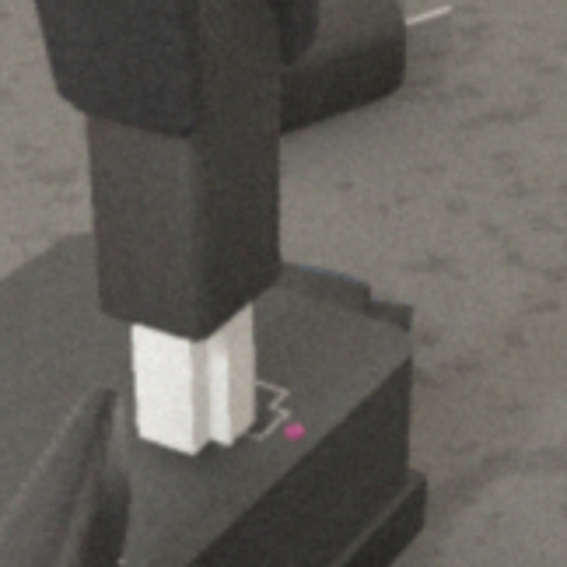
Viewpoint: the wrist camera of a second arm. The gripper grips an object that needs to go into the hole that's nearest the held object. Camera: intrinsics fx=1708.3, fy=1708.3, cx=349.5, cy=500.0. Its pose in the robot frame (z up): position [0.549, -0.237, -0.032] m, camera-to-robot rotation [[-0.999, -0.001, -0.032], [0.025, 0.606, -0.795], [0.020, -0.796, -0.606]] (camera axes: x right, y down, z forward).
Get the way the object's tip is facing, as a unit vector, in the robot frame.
[0.00, 0.00, -1.00]
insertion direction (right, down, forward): [-0.02, 0.80, 0.61]

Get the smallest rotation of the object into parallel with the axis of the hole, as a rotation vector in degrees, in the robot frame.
[0, 0, 0]
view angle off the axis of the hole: 56°
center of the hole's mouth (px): [228, 409]
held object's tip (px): [196, 419]
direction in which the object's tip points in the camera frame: [-0.02, 0.80, 0.60]

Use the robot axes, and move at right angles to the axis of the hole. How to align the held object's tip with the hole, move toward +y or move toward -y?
-y
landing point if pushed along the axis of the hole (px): [197, 431]

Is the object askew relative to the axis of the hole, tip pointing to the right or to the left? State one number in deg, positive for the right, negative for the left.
0

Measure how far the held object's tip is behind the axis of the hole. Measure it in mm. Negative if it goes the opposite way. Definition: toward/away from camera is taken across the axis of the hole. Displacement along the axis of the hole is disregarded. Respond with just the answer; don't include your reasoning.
-3.9
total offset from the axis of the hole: 5.1 mm
